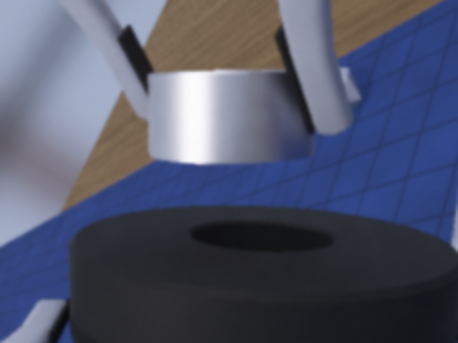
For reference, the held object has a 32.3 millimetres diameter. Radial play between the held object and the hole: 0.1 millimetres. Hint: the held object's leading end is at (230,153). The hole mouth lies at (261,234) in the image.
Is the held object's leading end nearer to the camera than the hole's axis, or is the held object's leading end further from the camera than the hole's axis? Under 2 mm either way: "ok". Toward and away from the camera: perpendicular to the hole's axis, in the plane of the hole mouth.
Nearer

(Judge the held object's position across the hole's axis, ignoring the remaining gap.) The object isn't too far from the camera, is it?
No, it isn't.

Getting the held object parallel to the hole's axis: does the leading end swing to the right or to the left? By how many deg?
Left, 1°

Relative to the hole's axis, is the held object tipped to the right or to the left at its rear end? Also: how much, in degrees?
Left, 1°
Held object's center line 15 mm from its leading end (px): (231,76)
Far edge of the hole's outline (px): (260,220)
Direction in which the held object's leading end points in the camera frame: [0.02, 0.97, 0.24]
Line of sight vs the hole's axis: 78°
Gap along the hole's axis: 20.3 mm
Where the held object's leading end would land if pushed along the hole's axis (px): (226,252)
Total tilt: 2°
